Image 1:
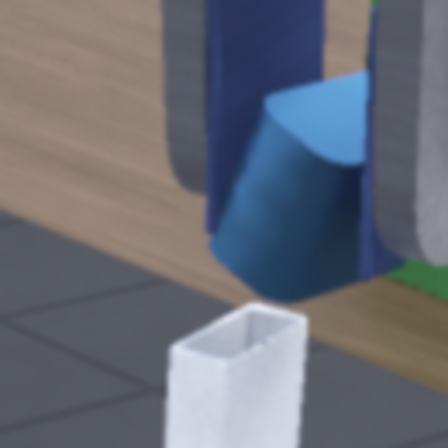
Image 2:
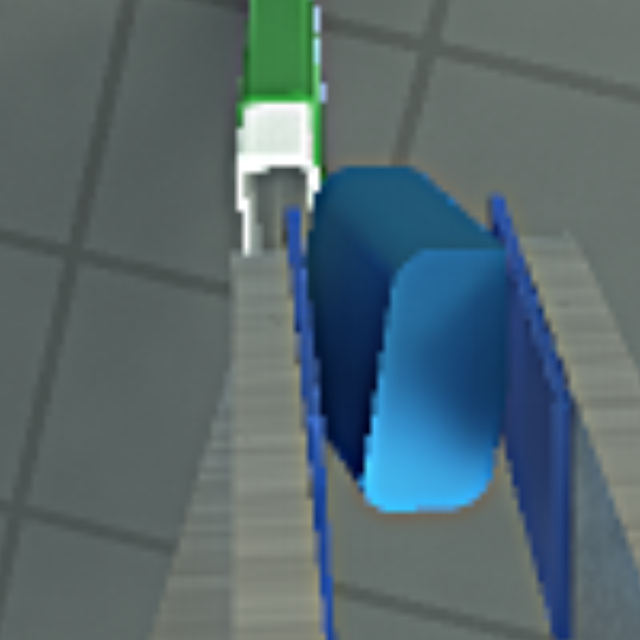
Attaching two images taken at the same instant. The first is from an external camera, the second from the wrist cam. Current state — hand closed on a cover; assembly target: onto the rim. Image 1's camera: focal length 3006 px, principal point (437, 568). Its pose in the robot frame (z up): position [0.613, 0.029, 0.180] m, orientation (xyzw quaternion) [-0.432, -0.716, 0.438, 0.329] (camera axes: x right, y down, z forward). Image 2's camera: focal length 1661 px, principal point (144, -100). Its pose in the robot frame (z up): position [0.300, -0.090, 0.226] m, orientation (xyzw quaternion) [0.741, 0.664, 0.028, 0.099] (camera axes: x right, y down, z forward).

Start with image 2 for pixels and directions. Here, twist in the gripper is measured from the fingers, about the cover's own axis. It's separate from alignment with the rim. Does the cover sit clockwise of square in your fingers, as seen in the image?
Yes

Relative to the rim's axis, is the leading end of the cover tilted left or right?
left

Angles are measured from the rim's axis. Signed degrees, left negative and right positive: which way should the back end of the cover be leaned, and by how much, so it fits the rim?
-21°

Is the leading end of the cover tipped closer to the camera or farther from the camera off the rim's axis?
closer

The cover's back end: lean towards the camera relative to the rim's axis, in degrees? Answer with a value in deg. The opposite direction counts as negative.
-4

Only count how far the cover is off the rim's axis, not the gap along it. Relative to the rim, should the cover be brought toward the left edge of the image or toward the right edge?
It should be brought toward the left edge.

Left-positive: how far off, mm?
-6.8 mm

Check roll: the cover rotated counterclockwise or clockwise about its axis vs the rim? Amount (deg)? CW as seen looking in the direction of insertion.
13 deg clockwise

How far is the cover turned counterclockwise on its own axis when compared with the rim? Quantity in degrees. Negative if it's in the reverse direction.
-13
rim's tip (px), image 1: (240, 333)
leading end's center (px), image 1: (308, 254)
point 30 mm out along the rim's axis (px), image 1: (261, 36)
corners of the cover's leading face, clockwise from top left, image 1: (194, 243), (339, 200), (418, 265), (275, 313)
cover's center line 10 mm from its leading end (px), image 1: (343, 171)
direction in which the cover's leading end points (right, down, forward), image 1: [-0.36, 0.74, 0.57]
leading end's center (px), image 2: (359, 285)
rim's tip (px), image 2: (282, 246)
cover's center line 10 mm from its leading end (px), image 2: (408, 340)
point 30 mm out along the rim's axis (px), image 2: (278, 402)
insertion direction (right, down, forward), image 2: [0.09, -0.18, 0.98]
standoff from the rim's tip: 9.7 mm
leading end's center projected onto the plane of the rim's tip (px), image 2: (355, 242)
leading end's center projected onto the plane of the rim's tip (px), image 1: (301, 348)

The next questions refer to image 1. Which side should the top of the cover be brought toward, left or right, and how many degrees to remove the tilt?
Left, 16°

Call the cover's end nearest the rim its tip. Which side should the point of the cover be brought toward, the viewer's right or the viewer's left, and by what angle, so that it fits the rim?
The viewer's right, 16°
